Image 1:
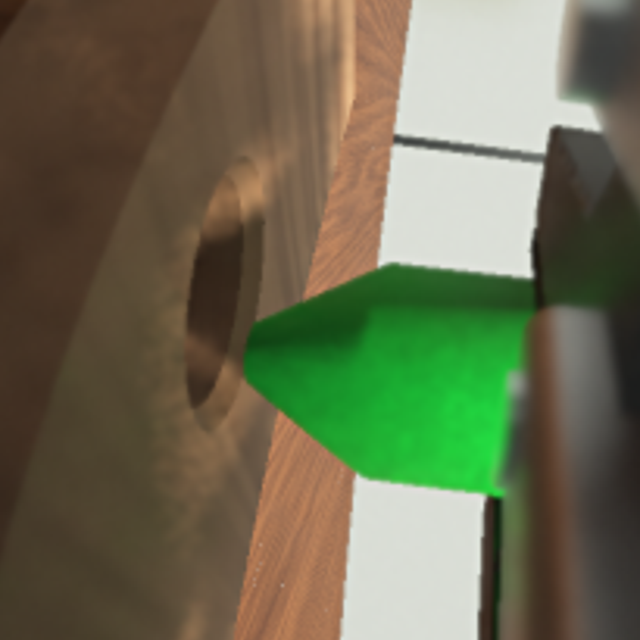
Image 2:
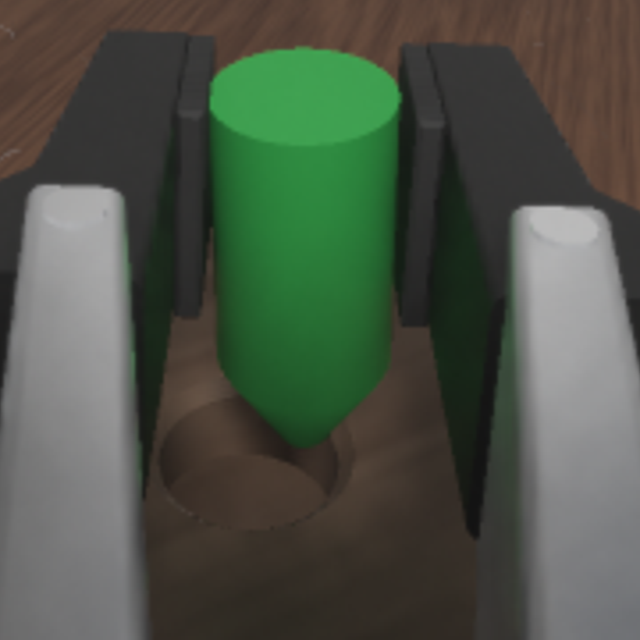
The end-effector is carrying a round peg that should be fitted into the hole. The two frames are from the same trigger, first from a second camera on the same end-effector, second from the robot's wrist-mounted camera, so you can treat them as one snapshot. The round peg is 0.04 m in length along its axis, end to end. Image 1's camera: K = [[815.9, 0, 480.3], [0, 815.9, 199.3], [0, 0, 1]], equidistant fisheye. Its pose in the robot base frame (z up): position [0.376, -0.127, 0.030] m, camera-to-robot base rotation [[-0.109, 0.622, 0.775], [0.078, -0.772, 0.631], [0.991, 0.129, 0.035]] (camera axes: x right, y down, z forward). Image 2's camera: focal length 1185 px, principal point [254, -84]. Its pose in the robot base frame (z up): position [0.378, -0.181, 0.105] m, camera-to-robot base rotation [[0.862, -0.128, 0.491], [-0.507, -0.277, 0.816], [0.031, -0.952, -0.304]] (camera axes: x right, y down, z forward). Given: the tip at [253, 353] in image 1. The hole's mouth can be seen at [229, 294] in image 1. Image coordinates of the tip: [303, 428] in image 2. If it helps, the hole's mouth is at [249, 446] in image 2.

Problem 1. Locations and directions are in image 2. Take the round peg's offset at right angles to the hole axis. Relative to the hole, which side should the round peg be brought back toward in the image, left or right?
Left
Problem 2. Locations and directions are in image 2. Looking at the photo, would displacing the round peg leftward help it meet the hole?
Yes
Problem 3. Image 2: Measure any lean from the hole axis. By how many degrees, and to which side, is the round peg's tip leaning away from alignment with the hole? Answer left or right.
3 degrees, right
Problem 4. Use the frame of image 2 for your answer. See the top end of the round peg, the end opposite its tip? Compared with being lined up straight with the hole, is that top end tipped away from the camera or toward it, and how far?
Toward the camera, 4 degrees.
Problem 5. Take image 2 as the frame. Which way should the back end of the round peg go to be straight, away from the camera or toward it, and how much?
Away from the camera, 4 degrees.
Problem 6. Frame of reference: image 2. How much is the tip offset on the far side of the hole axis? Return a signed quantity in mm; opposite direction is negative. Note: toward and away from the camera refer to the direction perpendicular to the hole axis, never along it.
1
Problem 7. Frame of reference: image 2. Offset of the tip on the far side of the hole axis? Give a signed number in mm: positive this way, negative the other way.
1
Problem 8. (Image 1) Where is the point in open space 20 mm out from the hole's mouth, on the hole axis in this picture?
[478, 329]
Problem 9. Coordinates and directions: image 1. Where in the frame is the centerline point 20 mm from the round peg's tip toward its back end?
[492, 384]
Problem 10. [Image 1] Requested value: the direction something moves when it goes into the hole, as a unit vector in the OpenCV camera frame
[-0.99, -0.13, -0.04]
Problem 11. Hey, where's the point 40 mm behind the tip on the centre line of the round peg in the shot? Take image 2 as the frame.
[303, 95]
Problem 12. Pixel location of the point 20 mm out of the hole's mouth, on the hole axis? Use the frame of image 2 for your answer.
[255, 283]
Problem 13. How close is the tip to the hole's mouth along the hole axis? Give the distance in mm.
2 mm
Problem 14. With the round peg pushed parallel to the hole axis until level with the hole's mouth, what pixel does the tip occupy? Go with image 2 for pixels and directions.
[302, 442]
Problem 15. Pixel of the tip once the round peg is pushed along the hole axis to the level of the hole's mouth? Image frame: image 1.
[233, 349]
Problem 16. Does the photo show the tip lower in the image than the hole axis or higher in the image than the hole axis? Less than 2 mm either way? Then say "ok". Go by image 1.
Lower
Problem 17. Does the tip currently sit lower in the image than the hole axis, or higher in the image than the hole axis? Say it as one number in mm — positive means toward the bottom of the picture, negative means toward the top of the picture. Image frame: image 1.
4
